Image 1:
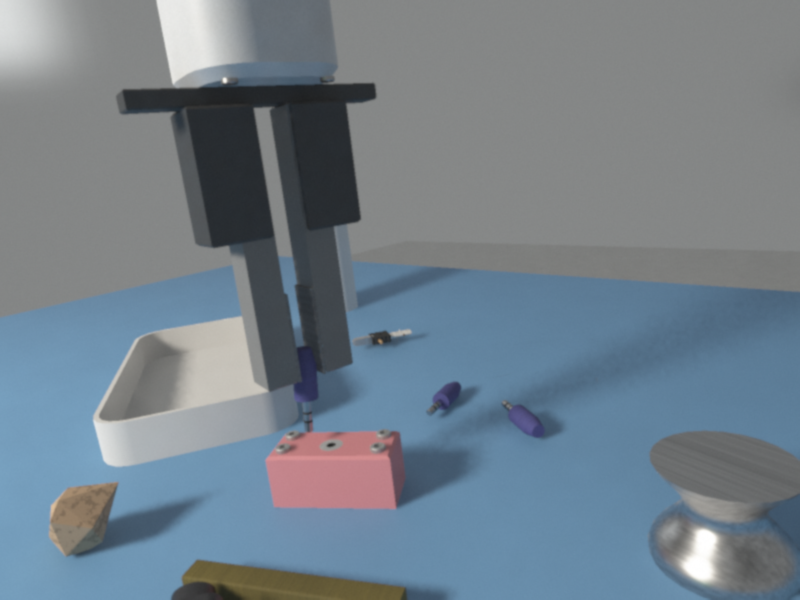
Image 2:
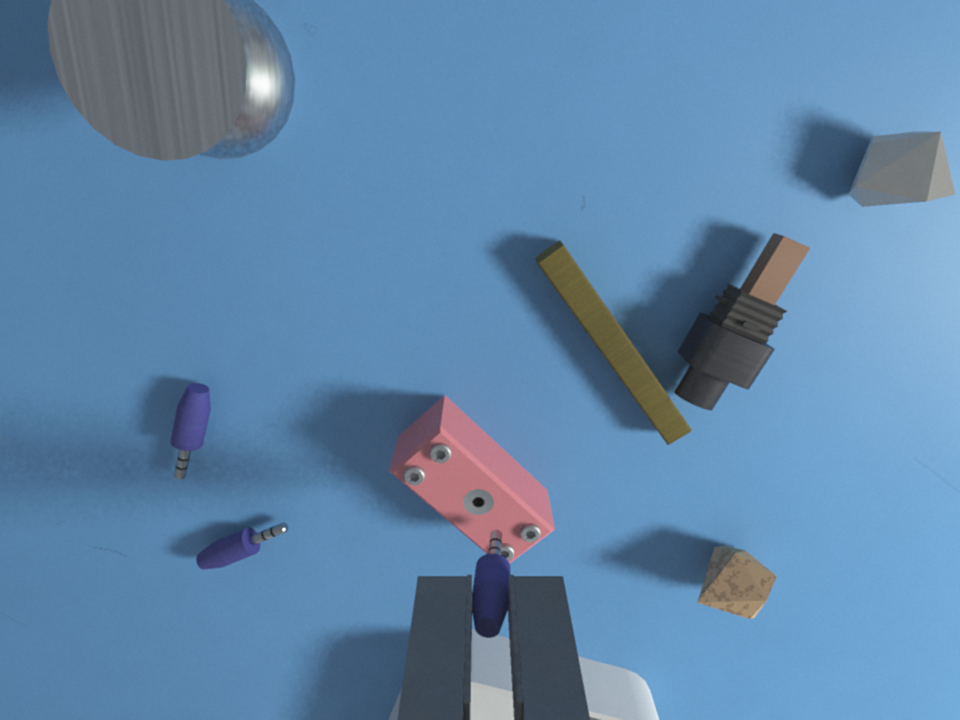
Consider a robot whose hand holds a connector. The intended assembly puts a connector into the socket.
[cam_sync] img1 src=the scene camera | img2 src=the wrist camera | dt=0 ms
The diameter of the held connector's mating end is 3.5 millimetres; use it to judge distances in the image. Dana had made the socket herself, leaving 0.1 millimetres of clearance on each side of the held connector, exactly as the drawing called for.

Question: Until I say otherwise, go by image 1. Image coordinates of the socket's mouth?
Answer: (331, 445)
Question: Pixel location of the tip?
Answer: (309, 431)
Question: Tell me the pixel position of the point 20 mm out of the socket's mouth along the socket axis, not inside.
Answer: (324, 398)
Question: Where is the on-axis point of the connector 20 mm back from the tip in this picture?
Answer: (305, 383)
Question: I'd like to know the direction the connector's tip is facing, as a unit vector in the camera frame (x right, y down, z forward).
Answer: [0.04, 0.98, 0.19]
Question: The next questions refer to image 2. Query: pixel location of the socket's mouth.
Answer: (478, 502)
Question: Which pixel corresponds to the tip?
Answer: (496, 533)
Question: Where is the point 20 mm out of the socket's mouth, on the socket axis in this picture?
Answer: (478, 547)
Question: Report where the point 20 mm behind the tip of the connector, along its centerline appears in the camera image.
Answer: (491, 583)
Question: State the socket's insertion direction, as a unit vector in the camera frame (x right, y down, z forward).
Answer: [0.00, -0.37, 0.93]
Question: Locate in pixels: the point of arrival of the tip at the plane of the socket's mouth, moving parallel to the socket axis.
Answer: (495, 521)
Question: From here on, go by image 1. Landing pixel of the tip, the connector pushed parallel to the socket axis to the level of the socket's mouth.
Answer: (311, 444)
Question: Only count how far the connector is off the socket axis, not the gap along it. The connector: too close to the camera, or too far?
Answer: Too far
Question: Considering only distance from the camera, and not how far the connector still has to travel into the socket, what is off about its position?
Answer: It is too far from the camera
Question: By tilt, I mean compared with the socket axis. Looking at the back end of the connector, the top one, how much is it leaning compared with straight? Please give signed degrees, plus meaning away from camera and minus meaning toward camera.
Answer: +2°
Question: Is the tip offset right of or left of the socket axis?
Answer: Left
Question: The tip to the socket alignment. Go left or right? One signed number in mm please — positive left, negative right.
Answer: -7.7
